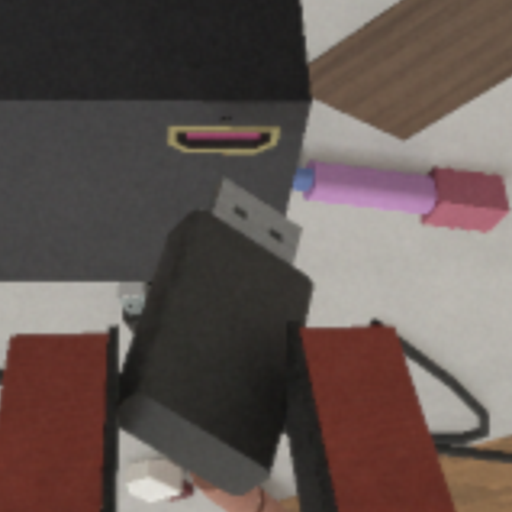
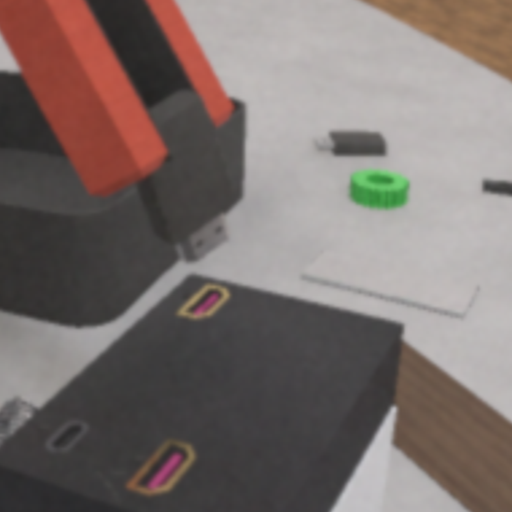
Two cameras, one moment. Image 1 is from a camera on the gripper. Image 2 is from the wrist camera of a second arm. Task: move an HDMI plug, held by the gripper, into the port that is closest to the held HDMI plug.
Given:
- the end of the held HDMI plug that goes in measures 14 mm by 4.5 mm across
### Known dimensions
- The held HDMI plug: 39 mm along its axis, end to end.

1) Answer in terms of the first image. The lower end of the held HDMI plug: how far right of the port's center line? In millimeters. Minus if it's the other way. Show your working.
Tip at (255, 208), port at (223, 140)
Gap along the axis ≈ 12.6 mm
Pushed straight in, it lands at (250, 134)
Its miss has a component of 28.0 px right
Scale that way ≈ 6.52 px/mm
Offset = 28.0 / 6.52 = 4.3 mm
So: 4.3
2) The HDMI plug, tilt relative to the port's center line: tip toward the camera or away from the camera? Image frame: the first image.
away
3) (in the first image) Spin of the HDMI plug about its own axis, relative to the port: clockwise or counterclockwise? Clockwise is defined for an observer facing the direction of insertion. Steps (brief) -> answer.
Across its tip, its midline runs from (216, 183) to (294, 233)
Matched to the port, that would run from (209, 197) to (302, 220)
So it's rolled about 27° clockwise
So: clockwise
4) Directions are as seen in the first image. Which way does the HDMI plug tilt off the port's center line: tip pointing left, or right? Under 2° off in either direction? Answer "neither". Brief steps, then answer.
Tip at (255, 208)
30 mm back along its center line: (205, 386)
If it were straight, that would be at (269, 417)
The difference has a component of 61.6 px left
At about 7.76 px/mm, that's 61.6 / 7.76 = 7.9 mm
Its rear end leans asin(7.9 / 30) = 15° that way, so its tip points right
So: right
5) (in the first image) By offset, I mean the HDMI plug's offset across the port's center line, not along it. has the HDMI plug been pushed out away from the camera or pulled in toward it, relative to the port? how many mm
pulled in toward the camera, 1.2 mm
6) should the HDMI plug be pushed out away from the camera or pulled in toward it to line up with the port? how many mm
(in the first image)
pushed out away from the camera, 1.2 mm
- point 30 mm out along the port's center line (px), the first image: (232, 329)
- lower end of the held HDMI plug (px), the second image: (208, 247)
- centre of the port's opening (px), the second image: (206, 301)
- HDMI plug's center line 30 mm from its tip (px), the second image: (170, 145)
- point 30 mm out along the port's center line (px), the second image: (208, 188)
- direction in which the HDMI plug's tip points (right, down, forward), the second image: [0.28, 0.72, 0.64]
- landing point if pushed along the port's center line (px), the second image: (207, 293)
